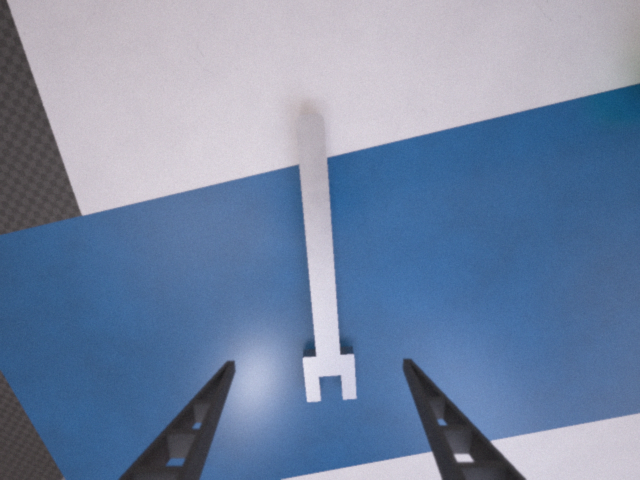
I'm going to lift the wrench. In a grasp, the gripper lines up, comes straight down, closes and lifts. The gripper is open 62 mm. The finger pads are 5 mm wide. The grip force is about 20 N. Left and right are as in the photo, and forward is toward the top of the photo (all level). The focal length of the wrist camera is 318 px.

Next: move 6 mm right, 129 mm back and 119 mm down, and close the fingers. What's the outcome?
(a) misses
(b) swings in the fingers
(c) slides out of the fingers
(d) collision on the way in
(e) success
a

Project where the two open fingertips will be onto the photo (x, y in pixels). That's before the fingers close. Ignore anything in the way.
(288, 405) and (362, 404)

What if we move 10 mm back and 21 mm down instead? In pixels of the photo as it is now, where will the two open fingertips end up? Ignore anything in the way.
(248, 353) and (388, 351)

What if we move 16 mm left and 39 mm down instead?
(222, 313) and (349, 312)
